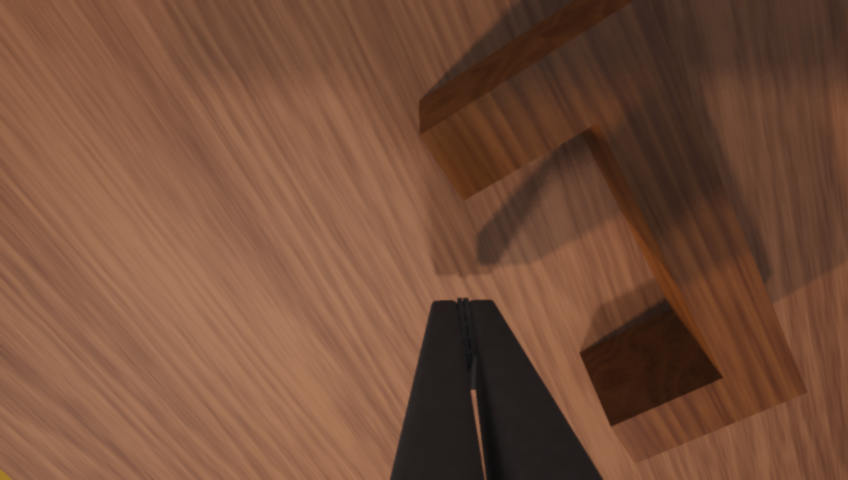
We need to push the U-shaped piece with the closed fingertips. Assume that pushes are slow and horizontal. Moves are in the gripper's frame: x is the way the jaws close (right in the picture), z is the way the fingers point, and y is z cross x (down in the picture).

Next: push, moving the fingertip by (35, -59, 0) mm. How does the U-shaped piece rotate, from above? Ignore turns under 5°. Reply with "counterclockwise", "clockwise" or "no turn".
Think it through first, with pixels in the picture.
The push goes from (462, 313) to (651, 54).
In the picture, it goes mostly up.
The center of mass is at (642, 235).
The push's line passes left of the center of mass.
Pushing up, left of the center of mass, turns it clockwise.
Answer: clockwise
